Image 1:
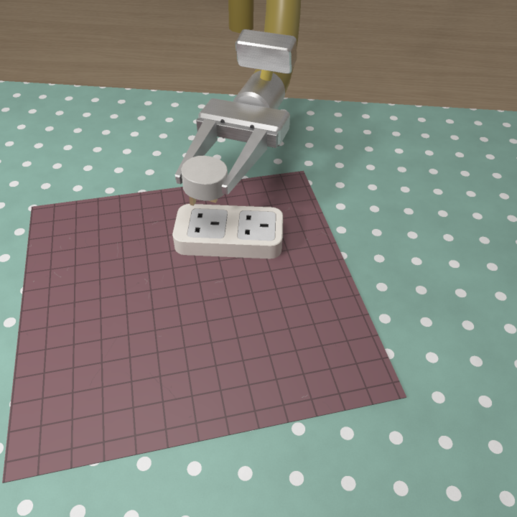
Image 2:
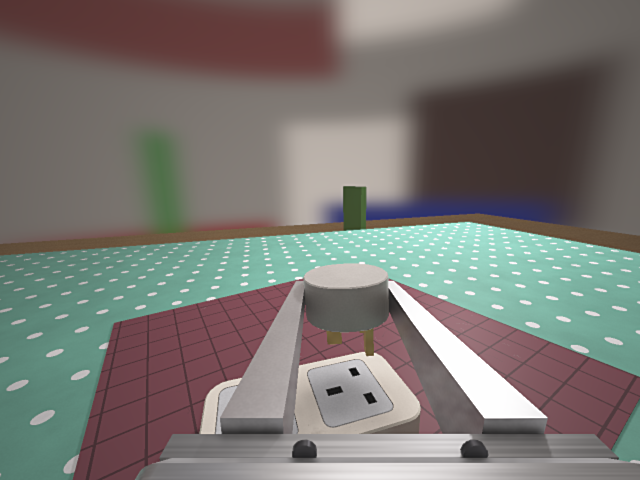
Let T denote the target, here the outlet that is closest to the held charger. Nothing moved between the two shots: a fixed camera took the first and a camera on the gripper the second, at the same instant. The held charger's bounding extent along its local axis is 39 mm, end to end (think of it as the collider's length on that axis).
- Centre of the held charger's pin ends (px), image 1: x=206, y=199
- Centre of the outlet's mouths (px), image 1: x=207, y=223
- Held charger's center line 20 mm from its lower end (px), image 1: x=205, y=184
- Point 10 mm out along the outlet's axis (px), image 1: x=207, y=216
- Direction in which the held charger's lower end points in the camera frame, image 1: [-0.04, 0.64, 0.77]
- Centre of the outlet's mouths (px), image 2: x=346, y=387
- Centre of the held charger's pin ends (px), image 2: x=348, y=342
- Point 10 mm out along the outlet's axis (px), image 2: x=346, y=372
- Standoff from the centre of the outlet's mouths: 31 mm
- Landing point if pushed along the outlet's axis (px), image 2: x=348, y=390
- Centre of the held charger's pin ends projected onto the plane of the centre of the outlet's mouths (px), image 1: x=207, y=221

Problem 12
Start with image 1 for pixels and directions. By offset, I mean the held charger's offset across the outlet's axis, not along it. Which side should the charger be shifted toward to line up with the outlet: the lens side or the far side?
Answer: the lens side

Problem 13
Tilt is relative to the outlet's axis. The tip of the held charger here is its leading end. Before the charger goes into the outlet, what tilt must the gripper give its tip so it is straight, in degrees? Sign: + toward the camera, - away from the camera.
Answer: +2.6°

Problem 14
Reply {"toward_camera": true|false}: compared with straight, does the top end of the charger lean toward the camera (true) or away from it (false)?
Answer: {"toward_camera": true}

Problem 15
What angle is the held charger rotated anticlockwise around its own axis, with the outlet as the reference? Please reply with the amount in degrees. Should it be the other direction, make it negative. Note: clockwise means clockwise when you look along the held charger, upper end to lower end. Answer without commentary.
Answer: -16.4

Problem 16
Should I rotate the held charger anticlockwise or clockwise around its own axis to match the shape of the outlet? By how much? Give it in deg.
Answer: Anticlockwise, 16.4°
